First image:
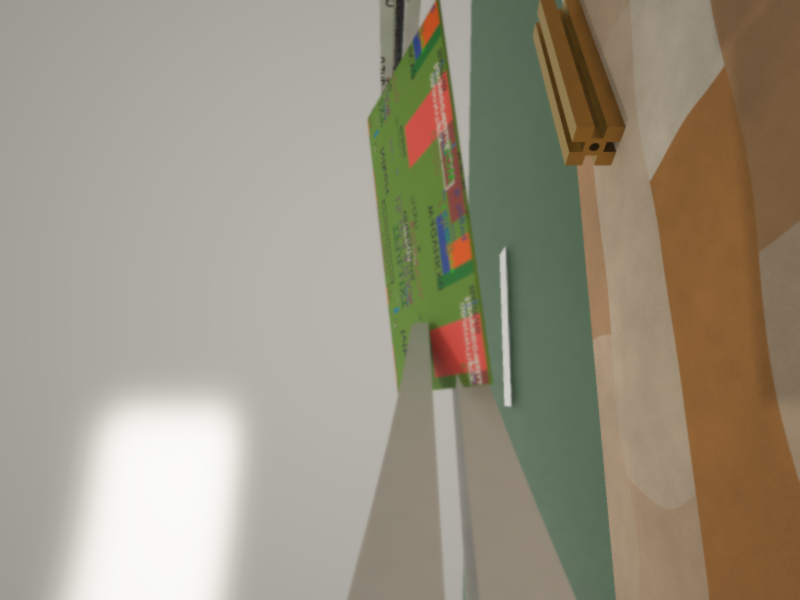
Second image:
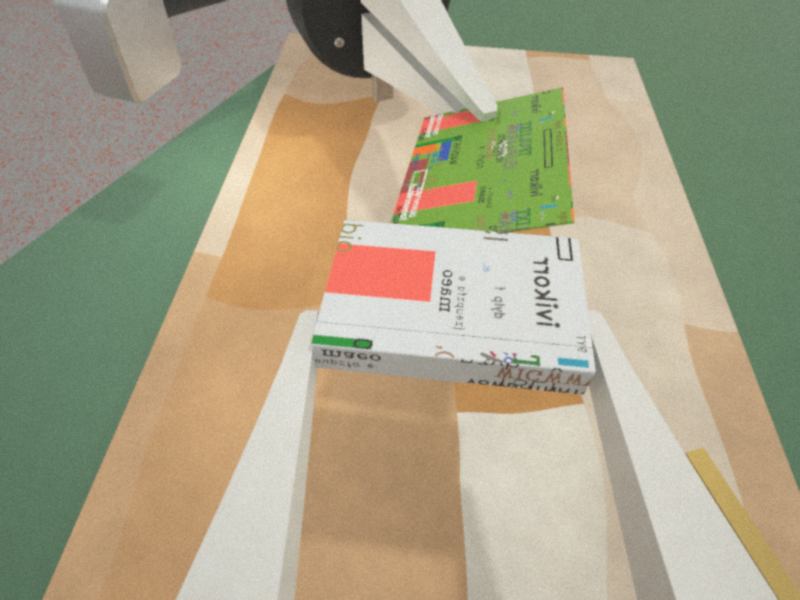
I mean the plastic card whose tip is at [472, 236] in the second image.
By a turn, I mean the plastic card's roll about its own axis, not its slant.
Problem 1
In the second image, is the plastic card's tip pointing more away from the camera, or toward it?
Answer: Toward
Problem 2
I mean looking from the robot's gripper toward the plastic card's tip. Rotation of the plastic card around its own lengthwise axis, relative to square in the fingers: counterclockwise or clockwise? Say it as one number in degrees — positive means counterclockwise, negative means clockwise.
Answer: -18.7
